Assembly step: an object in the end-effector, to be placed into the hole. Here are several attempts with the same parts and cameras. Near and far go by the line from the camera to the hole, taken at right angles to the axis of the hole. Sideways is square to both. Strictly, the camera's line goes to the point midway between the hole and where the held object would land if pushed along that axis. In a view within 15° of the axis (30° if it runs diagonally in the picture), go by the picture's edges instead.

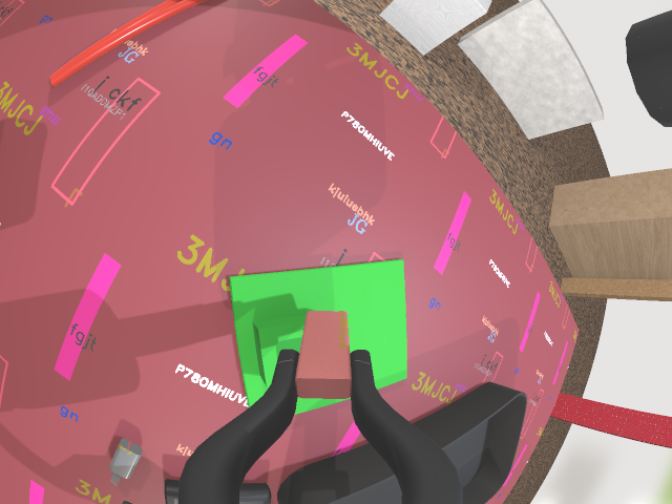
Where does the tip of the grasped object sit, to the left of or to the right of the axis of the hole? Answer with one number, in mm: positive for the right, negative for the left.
10
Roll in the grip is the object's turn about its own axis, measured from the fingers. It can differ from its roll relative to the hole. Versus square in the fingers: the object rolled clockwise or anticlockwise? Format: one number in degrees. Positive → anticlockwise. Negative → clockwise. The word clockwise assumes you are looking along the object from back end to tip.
0
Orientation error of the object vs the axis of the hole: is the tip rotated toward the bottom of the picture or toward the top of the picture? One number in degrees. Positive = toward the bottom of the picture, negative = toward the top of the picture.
-20
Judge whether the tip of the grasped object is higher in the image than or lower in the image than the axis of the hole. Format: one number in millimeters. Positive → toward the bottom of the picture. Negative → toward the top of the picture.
-15
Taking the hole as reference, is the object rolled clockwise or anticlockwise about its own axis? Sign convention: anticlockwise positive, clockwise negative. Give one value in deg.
0
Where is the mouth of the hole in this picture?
(299, 352)
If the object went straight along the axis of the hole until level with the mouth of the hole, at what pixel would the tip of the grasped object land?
(320, 317)
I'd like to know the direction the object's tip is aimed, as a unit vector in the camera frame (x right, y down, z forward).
[0.00, -0.32, 0.95]

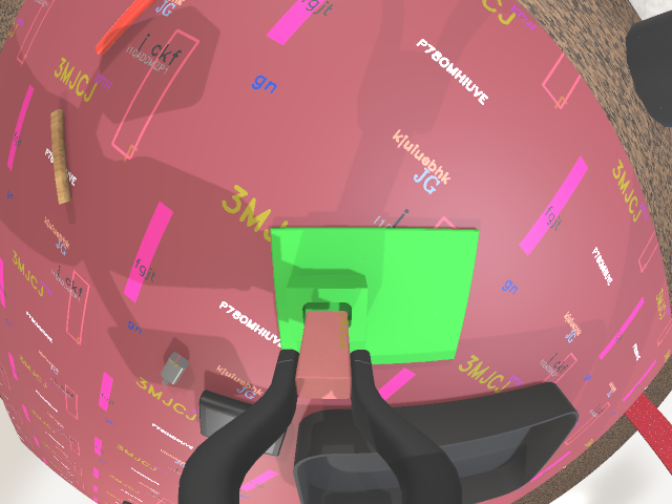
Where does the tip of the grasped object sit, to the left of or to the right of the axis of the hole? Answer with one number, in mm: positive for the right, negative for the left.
0
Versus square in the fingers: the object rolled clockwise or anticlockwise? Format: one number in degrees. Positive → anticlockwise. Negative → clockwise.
0
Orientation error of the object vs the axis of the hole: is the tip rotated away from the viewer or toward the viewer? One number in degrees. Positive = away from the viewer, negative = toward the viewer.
0
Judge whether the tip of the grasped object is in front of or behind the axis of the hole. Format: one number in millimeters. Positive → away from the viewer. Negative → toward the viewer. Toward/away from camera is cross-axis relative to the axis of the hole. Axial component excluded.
0
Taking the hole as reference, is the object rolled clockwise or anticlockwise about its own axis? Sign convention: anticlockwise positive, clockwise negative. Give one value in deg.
0
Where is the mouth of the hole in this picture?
(327, 316)
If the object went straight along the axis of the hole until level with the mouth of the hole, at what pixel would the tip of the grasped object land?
(327, 316)
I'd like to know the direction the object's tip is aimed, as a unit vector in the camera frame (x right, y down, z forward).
[0.00, -0.32, 0.95]

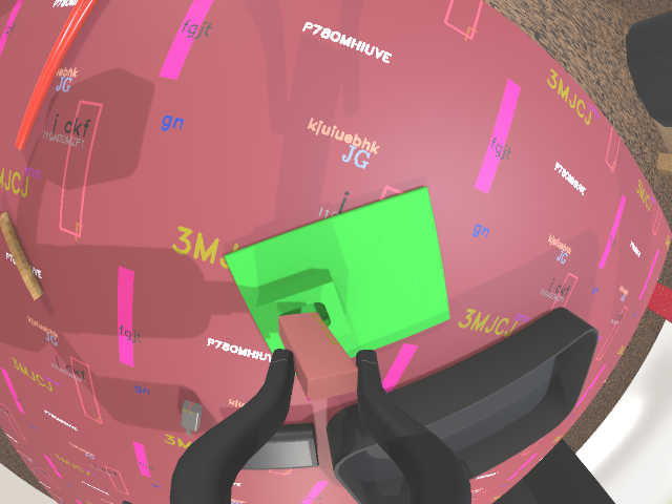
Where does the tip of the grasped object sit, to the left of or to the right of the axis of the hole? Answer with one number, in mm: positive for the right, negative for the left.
-3
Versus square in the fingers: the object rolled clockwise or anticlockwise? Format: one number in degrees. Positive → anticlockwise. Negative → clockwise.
-4
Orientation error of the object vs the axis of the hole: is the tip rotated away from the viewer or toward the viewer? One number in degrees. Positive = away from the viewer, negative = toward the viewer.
0
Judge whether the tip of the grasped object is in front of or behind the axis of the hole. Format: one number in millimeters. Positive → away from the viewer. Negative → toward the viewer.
-1
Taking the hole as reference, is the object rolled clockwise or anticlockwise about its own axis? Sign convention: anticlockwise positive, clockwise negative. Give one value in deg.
-22
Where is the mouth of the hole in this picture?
(304, 321)
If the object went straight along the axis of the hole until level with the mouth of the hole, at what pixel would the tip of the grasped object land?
(297, 320)
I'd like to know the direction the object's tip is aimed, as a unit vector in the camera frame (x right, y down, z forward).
[-0.38, -0.28, 0.88]

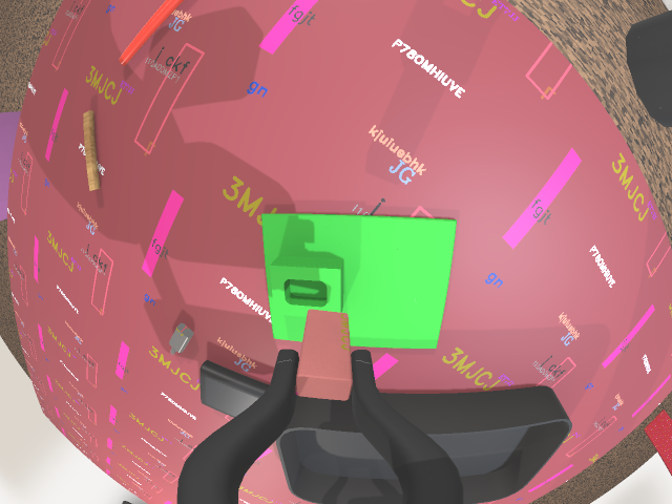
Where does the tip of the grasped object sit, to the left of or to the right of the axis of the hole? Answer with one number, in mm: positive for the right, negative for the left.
14
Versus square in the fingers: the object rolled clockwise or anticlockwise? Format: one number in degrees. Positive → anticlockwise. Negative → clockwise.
-7
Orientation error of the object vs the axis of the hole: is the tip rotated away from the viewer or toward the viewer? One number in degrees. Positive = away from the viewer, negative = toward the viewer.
3
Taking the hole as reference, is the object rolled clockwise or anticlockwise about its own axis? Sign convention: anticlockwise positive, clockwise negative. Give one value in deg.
-7
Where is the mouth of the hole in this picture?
(305, 293)
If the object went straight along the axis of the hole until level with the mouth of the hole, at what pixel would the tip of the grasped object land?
(333, 300)
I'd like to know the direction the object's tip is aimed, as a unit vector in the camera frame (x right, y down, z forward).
[0.00, -0.32, 0.95]

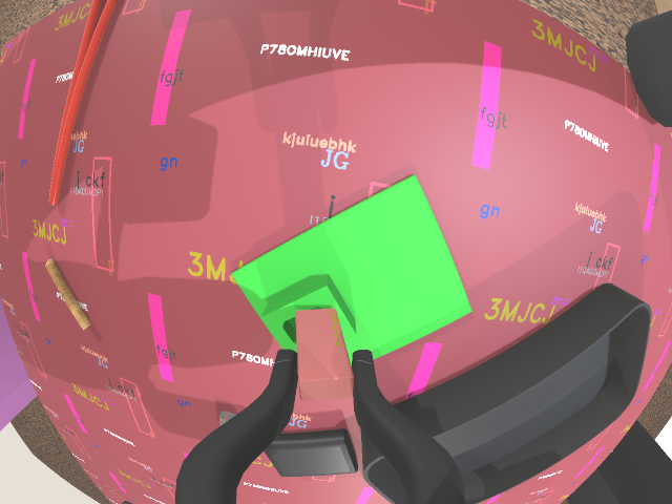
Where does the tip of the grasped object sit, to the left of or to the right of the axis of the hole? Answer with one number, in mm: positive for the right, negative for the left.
3
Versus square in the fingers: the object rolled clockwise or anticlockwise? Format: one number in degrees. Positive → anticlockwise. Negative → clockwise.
0
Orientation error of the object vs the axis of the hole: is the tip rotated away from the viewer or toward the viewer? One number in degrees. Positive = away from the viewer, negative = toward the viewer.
-3
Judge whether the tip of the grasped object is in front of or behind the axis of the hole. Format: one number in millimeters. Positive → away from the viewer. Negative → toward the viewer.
-7
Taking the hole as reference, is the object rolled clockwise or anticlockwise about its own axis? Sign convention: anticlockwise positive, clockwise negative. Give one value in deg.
-29
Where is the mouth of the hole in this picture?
(308, 326)
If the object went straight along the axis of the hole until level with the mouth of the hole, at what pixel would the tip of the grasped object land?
(316, 314)
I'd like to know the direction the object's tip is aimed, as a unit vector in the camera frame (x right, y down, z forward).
[-0.14, -0.35, 0.93]
